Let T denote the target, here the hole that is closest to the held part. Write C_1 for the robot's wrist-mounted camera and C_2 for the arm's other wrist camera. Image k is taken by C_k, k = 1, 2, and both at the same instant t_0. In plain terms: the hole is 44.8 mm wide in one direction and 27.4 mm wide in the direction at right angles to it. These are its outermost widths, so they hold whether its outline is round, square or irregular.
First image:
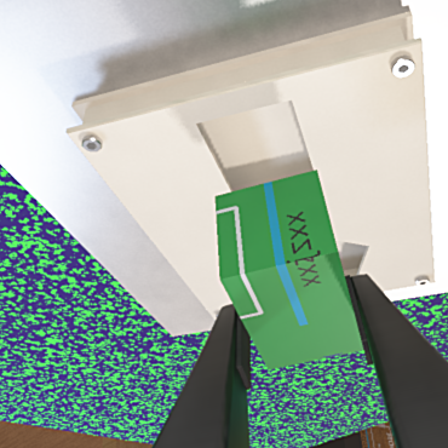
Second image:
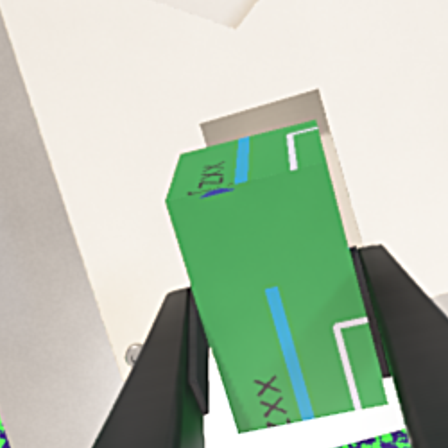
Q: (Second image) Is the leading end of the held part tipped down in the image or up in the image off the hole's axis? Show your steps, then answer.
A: Leading end at (276, 242)
20 mm back along its center line: (279, 290)
If it were straight, that would be at (284, 276)
The difference has a component of 14.2 px down in the image
At about 5.8 px/mm, that's 14.2 / 5.8 = 2.4 mm
Its rear end leans asin(2.4 / 20) = 7° that way, so its leading end points up in the image
=> up
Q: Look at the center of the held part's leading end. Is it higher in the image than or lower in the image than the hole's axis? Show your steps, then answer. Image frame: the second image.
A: Leading end at (276, 242), hole at (286, 201)
Gap along the axis ≈ 28.0 mm
Pushed straight in, it lands at (269, 207)
Its miss has a component of 6.2 px down in the image
Scale that way ≈ 4.37 px/mm
Offset = 6.2 / 4.37 = 1.4 mm
=> lower
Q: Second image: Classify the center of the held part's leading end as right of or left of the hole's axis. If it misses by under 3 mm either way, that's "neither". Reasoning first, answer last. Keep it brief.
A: Leading end at (276, 242), hole at (286, 201)
Gap along the axis ≈ 28.0 mm
Pushed straight in, it lands at (269, 207)
Its miss has a component of 17.5 px left
Scale that way ≈ 4.48 px/mm
Offset = 17.5 / 4.48 = 3.9 mm
=> left
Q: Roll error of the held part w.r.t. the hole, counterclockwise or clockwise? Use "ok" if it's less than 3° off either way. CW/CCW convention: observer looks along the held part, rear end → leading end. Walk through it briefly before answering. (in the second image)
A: Across its leading end, its midline runs from (211, 257) to (343, 227)
Matched to the hole, that would run from (211, 259) to (343, 225)
So it's rolled about 1° clockwise
=> ok
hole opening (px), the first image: (264, 163)
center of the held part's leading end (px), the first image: (284, 237)
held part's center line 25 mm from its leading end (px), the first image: (298, 317)
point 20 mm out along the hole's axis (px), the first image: (268, 216)
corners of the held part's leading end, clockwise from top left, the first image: (214, 195), (317, 169), (343, 272), (259, 291)
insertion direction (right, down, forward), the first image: [-0.03, -0.78, 0.62]
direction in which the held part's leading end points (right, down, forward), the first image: [-0.08, -0.70, 0.71]
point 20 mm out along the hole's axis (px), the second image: (294, 224)
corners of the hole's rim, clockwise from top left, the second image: (199, 123), (318, 88), (372, 277), (255, 310)
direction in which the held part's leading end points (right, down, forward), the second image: [0.08, -0.26, 0.96]
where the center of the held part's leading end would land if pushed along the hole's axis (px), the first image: (277, 160)
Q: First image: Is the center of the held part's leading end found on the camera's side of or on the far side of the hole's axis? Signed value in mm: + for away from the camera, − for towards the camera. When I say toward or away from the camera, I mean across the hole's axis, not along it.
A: -1.0
